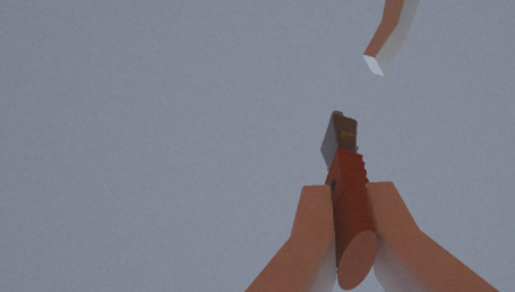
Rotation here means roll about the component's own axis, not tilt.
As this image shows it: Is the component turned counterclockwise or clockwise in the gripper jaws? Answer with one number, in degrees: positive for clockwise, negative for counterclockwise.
20
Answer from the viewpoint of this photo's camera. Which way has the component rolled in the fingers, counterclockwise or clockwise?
Clockwise
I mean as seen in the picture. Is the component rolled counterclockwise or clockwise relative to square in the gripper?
Clockwise
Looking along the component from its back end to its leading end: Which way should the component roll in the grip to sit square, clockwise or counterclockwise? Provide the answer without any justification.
Counterclockwise
